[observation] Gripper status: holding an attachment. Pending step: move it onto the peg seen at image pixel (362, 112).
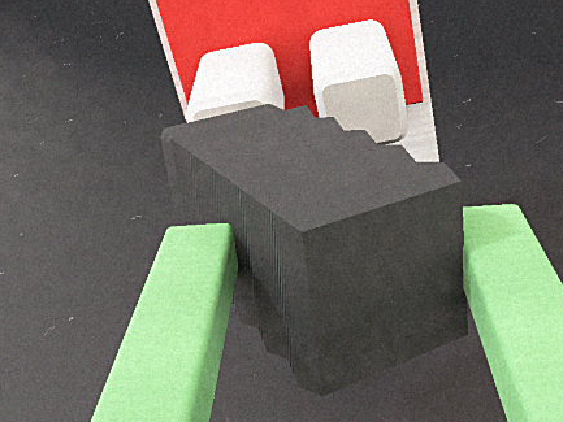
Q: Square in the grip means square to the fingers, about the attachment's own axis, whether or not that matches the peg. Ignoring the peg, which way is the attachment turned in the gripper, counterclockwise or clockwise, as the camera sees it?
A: It's turned counterclockwise in the gripper.
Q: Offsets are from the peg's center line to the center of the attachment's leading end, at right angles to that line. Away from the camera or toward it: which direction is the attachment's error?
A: Away from the camera.
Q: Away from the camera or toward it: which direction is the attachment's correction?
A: Toward the camera.
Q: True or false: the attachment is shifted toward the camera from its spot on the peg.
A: False
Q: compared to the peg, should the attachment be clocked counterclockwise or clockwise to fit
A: counterclockwise
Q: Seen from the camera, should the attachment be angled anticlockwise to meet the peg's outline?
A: Yes
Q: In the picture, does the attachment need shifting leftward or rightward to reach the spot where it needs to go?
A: It needs shifting rightward.
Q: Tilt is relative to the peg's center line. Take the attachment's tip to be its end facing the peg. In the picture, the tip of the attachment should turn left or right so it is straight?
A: right
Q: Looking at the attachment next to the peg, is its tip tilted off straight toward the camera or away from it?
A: Its tip is tilted off away from the camera.
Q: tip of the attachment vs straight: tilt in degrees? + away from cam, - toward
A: +10.1°
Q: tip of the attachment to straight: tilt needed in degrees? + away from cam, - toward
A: -10.1°
